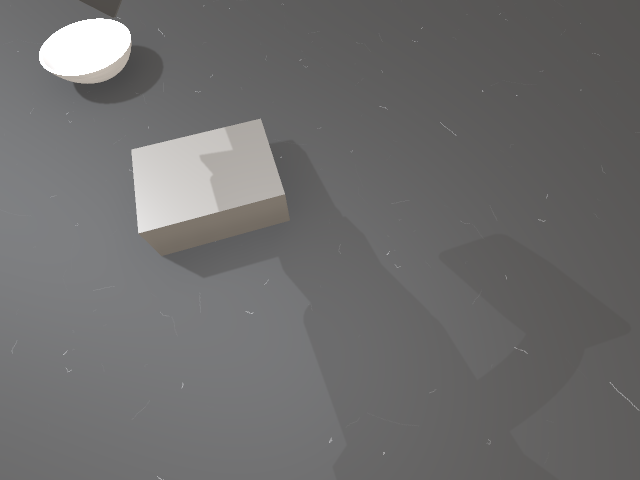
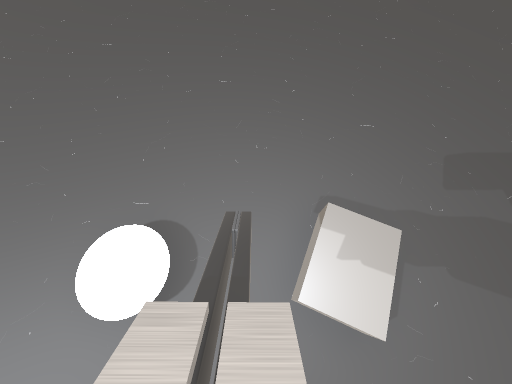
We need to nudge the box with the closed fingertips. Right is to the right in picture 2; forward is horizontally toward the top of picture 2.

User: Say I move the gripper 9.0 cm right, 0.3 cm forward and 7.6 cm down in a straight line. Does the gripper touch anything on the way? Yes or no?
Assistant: Yes
